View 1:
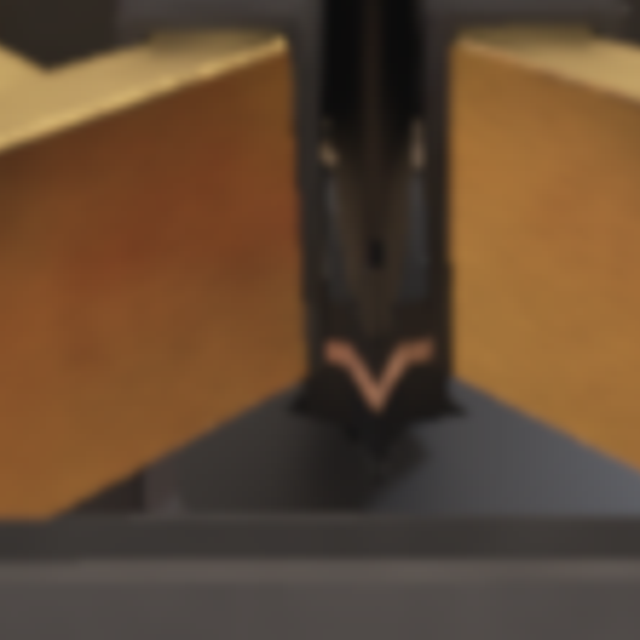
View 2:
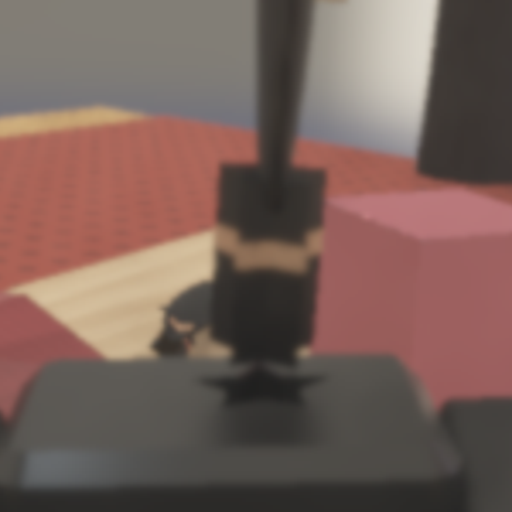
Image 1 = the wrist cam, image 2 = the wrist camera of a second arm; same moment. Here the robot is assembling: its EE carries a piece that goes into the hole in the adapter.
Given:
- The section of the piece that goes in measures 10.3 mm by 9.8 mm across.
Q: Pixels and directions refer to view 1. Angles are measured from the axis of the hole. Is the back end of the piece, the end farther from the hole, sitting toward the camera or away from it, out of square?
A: Away from it
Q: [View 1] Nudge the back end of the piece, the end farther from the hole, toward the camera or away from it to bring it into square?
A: Toward the camera
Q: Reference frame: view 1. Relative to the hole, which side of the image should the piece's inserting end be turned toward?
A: Left
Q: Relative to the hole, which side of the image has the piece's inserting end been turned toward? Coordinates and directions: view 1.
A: Right
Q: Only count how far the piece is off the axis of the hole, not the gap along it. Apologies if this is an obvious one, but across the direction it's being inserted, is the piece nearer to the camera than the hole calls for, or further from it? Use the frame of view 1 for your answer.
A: nearer
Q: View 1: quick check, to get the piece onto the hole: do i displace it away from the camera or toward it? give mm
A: away from the camera, 2 mm
